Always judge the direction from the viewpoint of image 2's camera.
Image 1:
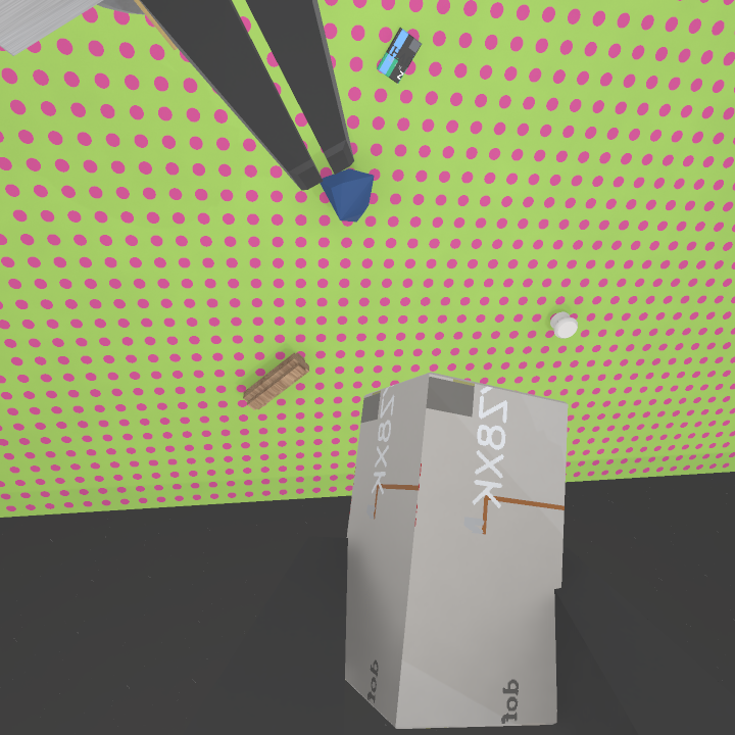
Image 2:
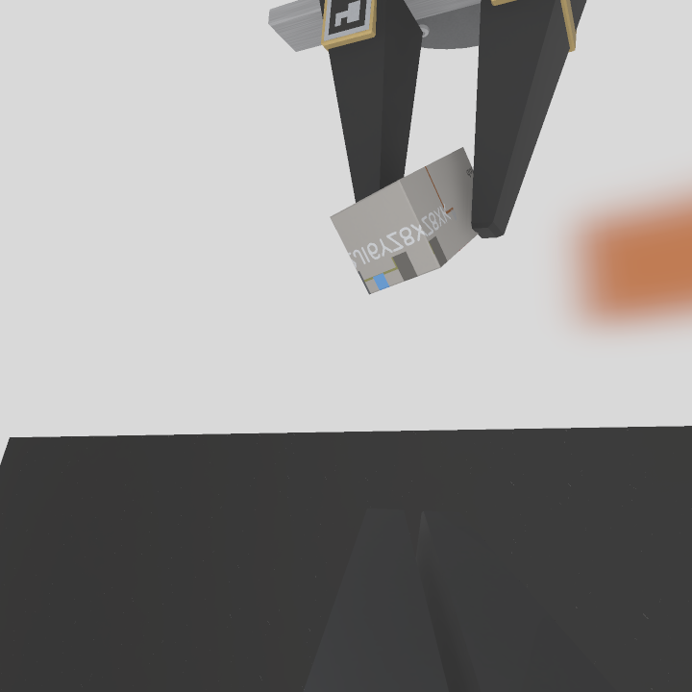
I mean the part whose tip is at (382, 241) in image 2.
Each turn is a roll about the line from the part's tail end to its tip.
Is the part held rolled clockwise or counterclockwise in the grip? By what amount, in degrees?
counterclockwise, 20 degrees
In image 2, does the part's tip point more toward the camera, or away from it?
toward
